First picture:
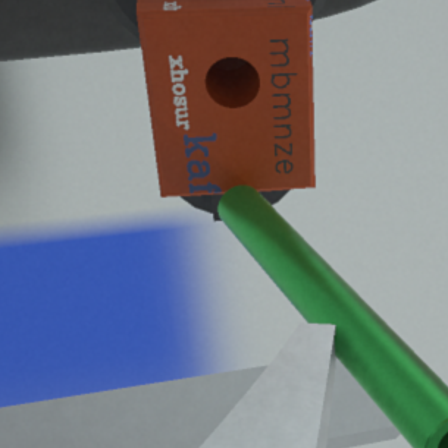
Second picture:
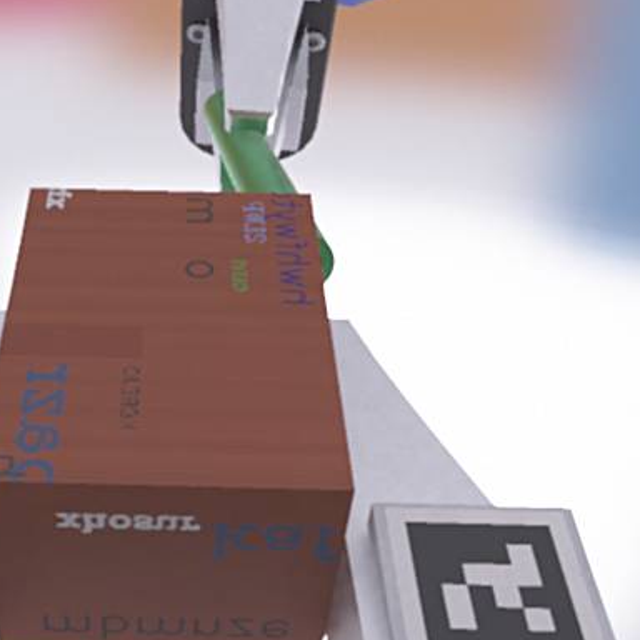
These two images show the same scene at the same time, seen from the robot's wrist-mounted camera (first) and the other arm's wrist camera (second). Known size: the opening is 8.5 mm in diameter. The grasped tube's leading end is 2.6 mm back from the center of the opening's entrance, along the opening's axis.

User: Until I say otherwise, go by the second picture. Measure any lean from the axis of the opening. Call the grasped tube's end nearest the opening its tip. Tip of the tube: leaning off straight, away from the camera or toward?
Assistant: Toward
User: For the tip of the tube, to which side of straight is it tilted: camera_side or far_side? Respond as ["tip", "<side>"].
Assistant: ["tip", "camera_side"]
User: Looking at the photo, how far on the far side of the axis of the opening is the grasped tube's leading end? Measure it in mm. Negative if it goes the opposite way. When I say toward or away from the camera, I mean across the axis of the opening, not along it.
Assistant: 1
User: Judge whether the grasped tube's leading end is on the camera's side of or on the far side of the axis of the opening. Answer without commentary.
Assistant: far side
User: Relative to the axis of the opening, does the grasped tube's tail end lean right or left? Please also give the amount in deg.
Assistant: 7 degrees left
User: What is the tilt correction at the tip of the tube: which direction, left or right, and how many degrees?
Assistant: Left, 7°
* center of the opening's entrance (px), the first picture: x=232, y=82
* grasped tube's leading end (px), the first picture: x=240, y=206
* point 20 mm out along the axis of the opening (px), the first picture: x=240, y=138
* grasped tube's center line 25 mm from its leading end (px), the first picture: x=296, y=268
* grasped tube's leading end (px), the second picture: x=304, y=264
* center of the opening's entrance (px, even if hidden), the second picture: x=133, y=275
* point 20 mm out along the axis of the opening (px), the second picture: x=139, y=180
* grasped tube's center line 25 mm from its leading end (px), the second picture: x=268, y=195
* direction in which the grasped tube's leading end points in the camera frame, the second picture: [0.08, 0.42, -0.90]
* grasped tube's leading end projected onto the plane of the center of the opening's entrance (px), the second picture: x=305, y=277
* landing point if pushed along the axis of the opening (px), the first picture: x=239, y=199
